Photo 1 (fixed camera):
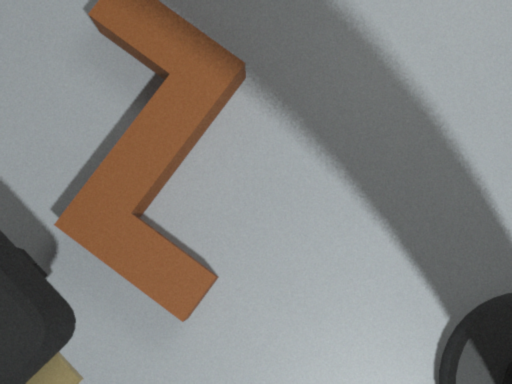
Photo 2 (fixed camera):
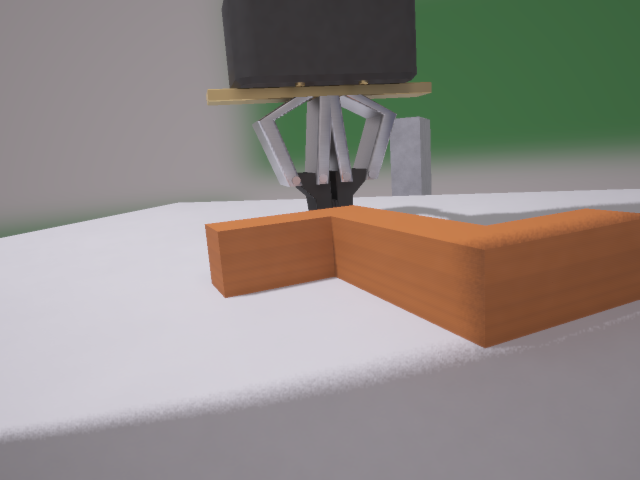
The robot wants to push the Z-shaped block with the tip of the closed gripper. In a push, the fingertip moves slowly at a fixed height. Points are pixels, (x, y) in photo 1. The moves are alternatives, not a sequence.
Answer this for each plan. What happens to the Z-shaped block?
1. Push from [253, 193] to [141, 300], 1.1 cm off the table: It slides, and turns clockwise by about 20° (seen from above).
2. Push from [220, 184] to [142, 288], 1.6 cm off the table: It slides, and turns clockwise by about 15° (seen from above).
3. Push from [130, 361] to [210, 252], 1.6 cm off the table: It slides, and turns counterclockwise by about 20° (seen from above).
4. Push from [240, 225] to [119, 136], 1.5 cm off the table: It slides, and turns clockwise by about 10° (seen from above).
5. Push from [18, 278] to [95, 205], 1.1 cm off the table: It slides along with almost no turn.
